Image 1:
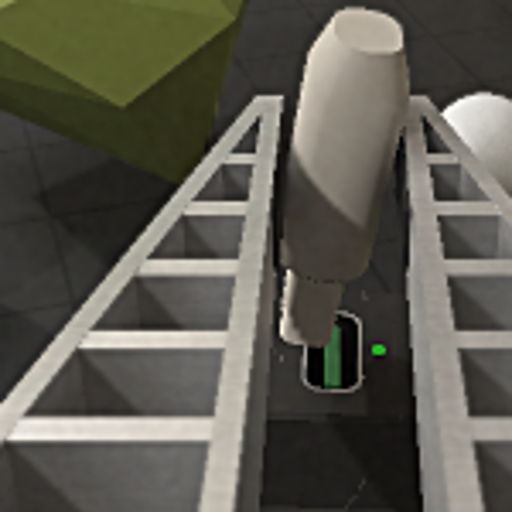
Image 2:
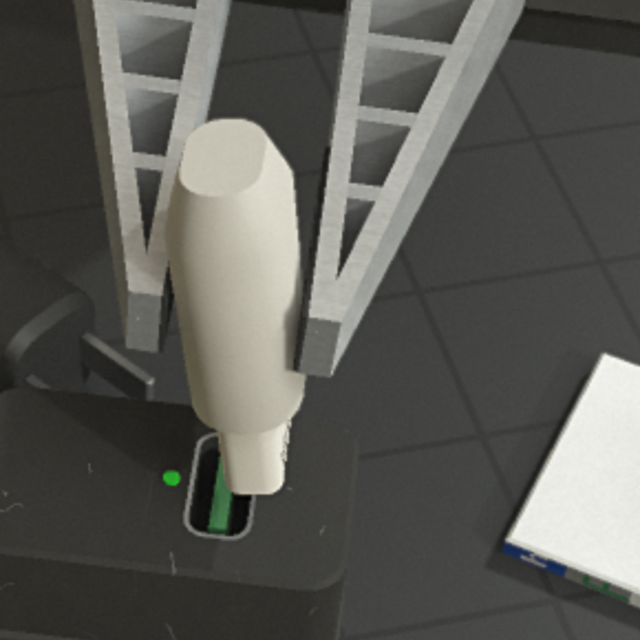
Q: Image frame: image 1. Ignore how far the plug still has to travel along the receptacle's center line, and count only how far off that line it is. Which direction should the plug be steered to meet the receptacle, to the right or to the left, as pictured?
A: It should be steered to the right.
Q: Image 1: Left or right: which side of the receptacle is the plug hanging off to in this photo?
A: left
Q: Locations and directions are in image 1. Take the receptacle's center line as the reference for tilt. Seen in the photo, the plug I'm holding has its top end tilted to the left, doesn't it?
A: No
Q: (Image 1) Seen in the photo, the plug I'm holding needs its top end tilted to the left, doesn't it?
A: Yes
